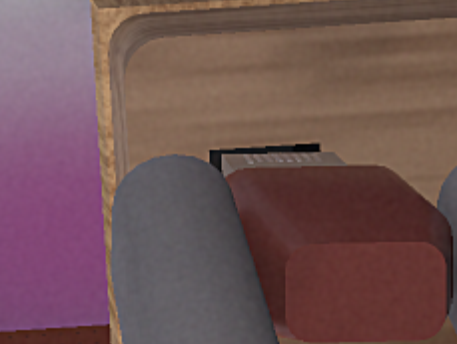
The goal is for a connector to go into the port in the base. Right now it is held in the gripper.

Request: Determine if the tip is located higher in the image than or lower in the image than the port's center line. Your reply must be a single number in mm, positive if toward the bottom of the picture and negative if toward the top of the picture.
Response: -1
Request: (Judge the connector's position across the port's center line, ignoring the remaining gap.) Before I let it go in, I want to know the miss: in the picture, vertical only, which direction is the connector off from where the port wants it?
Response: Up
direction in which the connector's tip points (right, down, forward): [0.00, -0.08, 1.00]
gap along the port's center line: 6 mm
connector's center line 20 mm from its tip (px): [322, 238]
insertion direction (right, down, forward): [0.00, -0.08, 1.00]
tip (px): [277, 184]
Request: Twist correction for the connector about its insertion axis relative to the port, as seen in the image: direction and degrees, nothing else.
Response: counterclockwise 3°
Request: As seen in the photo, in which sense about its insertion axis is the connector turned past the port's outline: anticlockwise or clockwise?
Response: clockwise
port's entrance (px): [266, 178]
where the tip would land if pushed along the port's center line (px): [266, 170]
